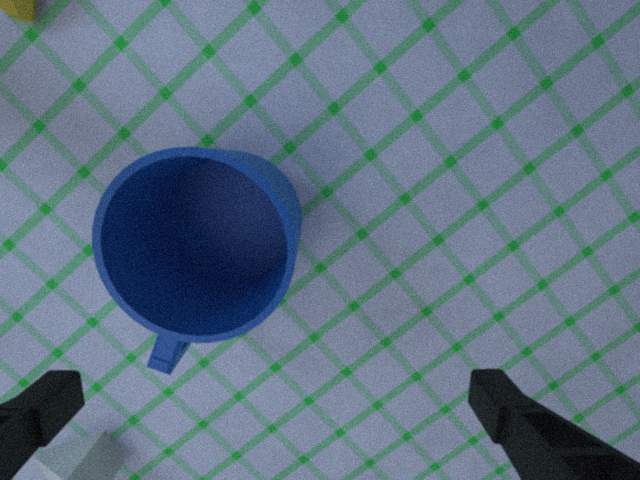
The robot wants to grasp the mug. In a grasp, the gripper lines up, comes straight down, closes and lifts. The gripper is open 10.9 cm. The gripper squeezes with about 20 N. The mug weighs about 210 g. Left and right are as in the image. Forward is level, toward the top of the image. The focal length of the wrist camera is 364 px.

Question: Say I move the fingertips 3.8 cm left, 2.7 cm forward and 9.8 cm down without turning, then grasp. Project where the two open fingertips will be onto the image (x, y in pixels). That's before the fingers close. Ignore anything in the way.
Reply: (118, 227) and (325, 228)

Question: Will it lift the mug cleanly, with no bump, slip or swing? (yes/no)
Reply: yes
